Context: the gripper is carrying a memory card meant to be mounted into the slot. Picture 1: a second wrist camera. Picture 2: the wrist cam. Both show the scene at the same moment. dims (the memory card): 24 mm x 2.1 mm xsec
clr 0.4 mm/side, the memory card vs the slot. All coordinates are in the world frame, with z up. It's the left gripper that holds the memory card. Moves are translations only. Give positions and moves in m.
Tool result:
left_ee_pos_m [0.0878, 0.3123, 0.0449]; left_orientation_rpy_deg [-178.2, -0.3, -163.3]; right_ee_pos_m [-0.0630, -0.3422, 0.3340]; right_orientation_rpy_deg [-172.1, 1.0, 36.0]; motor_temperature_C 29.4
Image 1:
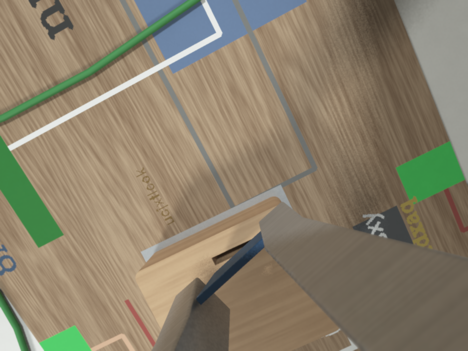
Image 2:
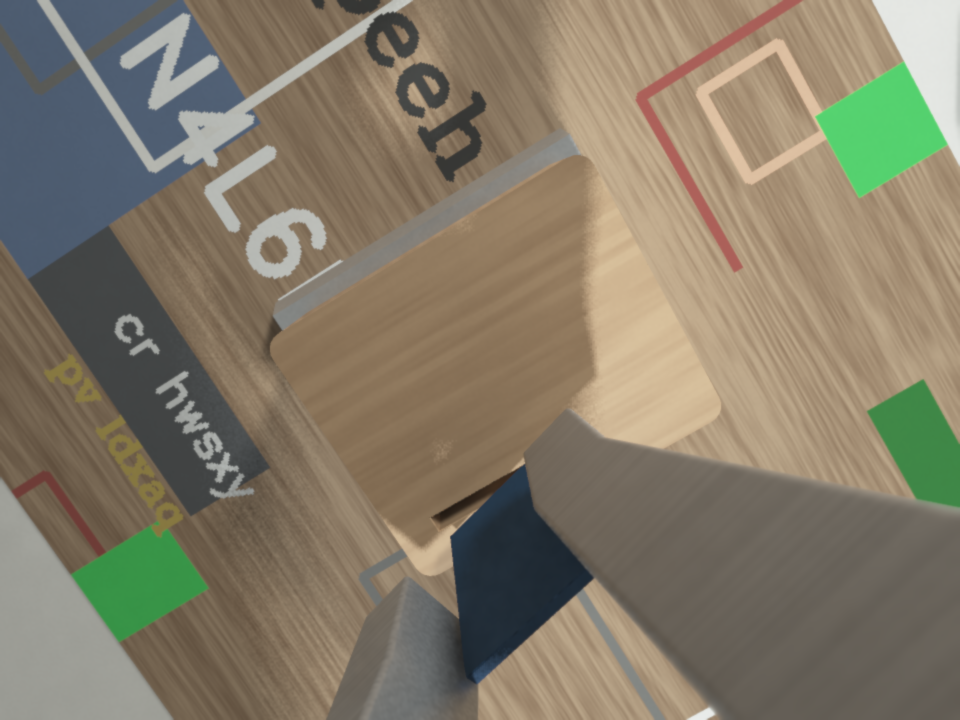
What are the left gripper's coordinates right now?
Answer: [0.0878, 0.3123, 0.0449]
